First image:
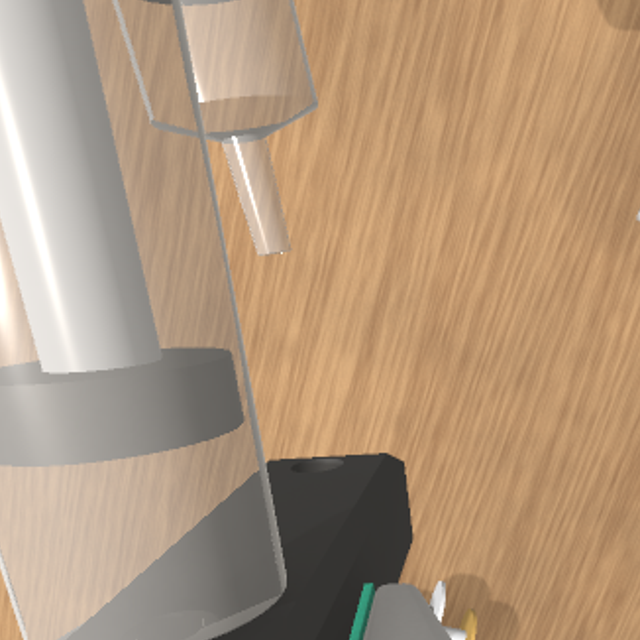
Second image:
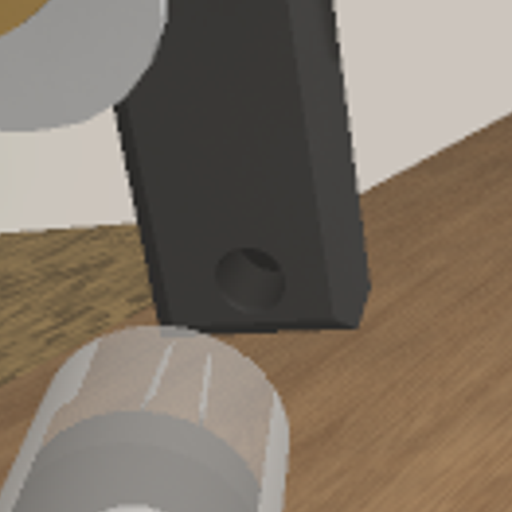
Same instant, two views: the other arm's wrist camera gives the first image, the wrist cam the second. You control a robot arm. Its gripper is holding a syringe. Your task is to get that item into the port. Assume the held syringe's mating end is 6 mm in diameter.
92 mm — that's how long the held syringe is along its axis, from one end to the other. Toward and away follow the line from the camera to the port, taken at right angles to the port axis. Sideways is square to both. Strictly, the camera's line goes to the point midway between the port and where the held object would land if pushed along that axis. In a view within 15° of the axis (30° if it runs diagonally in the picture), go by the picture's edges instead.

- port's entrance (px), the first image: [317, 465]
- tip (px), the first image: [275, 253]
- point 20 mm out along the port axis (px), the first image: [297, 342]
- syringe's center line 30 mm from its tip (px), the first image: [209, 15]
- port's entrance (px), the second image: [250, 280]
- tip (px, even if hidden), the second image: [187, 360]
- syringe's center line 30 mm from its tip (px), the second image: [150, 495]
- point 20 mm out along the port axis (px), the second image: [217, 343]
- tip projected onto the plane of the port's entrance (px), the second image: [246, 252]
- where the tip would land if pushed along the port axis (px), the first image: [310, 471]
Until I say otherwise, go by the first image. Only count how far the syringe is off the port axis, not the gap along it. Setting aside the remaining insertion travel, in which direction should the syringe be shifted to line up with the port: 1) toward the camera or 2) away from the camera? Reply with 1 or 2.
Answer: 2
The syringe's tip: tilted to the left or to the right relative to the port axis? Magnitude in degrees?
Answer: right, 6°
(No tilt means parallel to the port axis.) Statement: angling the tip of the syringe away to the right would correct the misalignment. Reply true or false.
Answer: false
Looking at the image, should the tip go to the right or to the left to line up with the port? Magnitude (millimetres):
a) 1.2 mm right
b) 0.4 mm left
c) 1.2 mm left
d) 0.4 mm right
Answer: a
